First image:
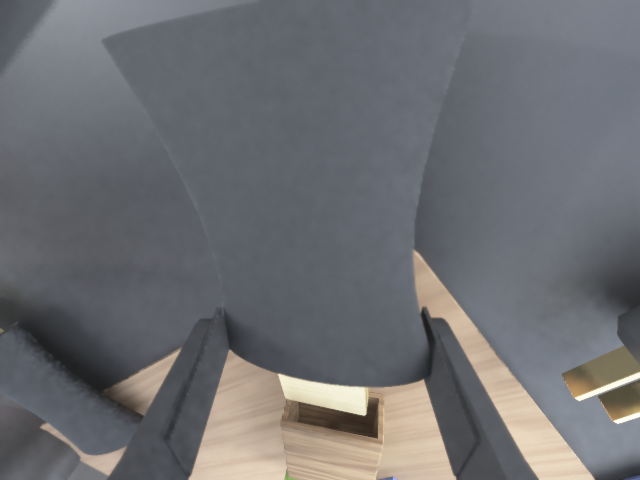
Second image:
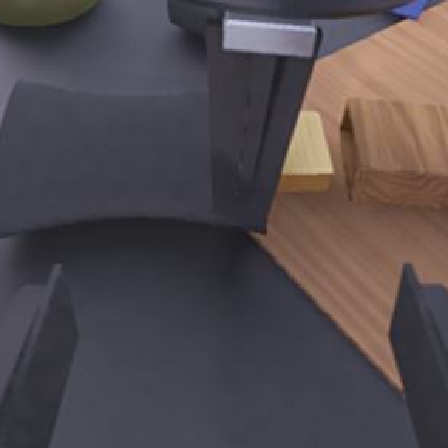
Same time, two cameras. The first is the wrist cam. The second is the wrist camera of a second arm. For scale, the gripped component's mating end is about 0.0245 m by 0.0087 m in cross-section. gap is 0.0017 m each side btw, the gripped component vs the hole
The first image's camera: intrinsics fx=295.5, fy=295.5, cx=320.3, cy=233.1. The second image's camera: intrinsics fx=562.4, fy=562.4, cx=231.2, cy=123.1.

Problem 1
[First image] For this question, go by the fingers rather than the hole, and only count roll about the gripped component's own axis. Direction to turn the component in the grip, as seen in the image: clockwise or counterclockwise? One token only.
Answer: counterclockwise
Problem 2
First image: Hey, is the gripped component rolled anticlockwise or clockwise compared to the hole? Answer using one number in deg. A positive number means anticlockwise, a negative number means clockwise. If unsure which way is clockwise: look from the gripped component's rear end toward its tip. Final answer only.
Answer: -4
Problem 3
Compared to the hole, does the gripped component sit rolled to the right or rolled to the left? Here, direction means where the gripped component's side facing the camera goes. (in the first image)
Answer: Left
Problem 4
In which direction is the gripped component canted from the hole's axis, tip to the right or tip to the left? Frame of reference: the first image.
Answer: Right
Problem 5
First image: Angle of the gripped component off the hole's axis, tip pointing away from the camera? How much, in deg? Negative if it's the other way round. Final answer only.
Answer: -1
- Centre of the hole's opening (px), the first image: [334, 408]
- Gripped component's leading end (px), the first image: [328, 393]
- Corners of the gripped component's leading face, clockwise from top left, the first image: [296, 374], [368, 388], [364, 415], [287, 399]
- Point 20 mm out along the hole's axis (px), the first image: [335, 371]
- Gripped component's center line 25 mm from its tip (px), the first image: [318, 338]
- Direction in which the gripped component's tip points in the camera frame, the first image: [0.11, 0.86, 0.51]
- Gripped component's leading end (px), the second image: [322, 149]
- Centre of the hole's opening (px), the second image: [348, 147]
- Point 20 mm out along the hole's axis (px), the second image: [284, 142]
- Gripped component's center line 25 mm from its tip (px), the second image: [242, 150]
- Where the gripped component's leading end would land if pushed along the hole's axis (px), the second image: [349, 152]
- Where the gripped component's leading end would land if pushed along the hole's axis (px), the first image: [327, 408]
